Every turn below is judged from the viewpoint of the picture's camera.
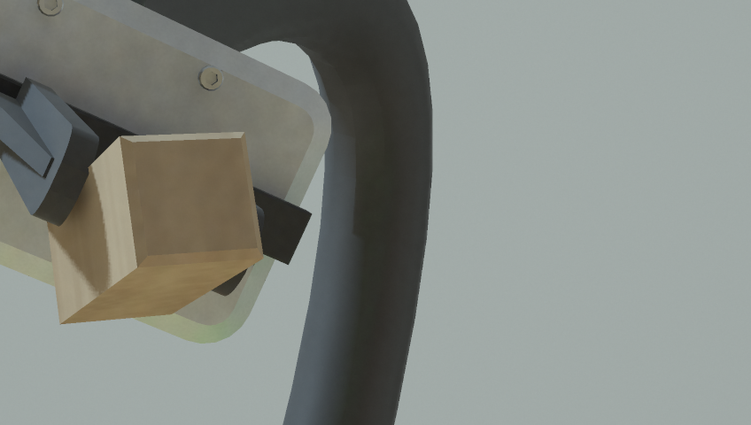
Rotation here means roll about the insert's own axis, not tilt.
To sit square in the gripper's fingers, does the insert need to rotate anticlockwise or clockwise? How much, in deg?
27° clockwise
